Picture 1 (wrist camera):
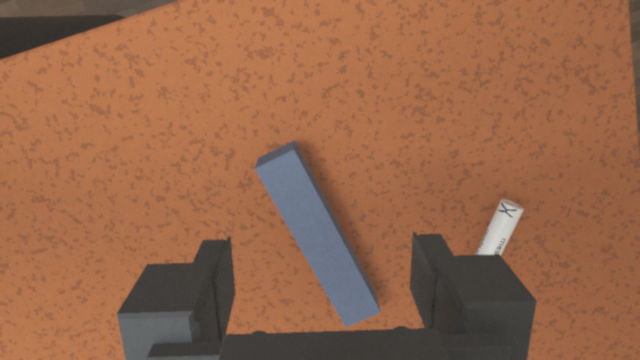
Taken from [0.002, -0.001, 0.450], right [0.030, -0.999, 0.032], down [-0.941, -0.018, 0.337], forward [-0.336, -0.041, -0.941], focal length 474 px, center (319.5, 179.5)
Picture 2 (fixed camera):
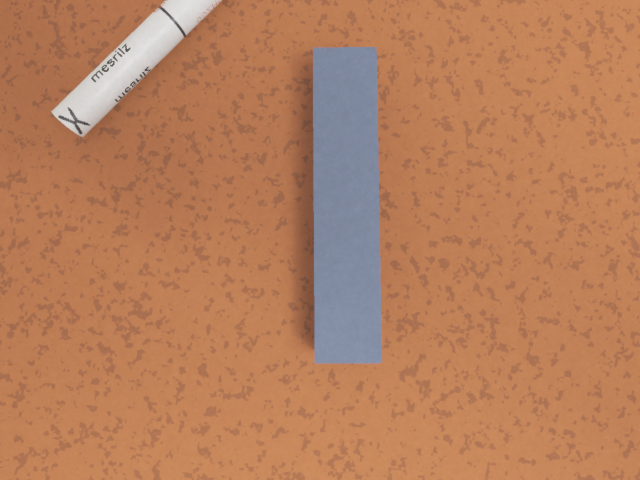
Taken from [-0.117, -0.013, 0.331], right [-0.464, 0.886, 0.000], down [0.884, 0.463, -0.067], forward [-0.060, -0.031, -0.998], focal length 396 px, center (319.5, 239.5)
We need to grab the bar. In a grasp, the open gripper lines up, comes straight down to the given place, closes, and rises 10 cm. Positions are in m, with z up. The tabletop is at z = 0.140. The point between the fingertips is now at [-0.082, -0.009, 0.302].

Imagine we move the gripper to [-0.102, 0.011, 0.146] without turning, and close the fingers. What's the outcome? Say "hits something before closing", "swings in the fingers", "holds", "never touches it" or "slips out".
holds

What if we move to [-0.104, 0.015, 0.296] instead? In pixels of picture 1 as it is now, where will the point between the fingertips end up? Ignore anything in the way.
[256, 304]

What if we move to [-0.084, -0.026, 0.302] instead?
[368, 268]

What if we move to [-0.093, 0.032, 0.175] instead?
[247, 173]

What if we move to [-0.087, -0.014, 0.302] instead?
[336, 274]
